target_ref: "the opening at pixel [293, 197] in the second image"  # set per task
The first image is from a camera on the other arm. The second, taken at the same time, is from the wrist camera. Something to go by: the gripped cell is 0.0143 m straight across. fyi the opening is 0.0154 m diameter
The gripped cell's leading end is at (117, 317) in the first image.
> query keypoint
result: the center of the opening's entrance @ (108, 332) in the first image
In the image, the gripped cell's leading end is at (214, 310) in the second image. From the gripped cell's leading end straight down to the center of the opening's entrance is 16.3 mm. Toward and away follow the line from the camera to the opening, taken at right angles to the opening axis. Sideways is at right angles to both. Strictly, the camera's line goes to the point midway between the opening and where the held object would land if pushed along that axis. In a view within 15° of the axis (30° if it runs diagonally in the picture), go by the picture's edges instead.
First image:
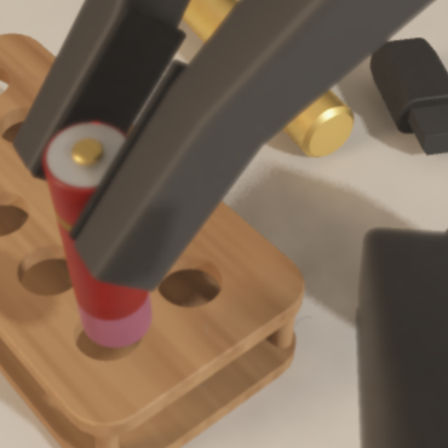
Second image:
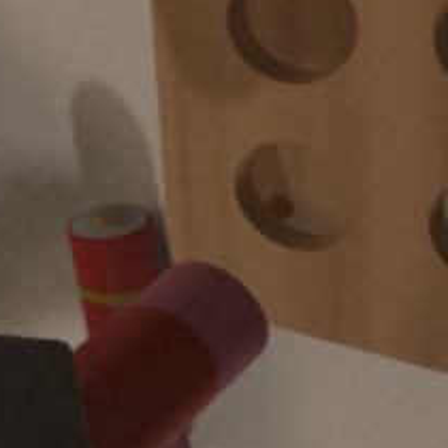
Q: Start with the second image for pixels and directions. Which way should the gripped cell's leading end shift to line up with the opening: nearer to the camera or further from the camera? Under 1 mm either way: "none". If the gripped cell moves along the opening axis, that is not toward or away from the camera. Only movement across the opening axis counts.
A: Nearer
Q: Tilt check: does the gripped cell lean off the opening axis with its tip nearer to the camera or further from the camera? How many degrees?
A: 6 degrees nearer
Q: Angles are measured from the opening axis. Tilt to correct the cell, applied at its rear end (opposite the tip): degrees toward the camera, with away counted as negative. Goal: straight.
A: 6°
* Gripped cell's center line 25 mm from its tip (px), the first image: (104, 246)
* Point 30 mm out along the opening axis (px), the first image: (97, 242)
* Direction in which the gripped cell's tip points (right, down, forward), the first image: [0.02, 0.54, 0.84]
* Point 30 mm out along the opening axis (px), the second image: (172, 310)
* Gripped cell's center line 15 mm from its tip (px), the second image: (142, 376)
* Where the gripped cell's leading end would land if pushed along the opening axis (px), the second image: (275, 250)
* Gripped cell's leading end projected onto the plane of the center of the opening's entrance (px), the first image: (121, 362)
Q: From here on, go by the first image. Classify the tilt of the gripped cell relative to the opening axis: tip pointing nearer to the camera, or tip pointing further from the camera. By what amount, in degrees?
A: 6 degrees further
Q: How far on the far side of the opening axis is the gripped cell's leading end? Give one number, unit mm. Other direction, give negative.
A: -8.5
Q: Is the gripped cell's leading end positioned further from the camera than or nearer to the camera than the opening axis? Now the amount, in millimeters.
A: 8.5 mm nearer
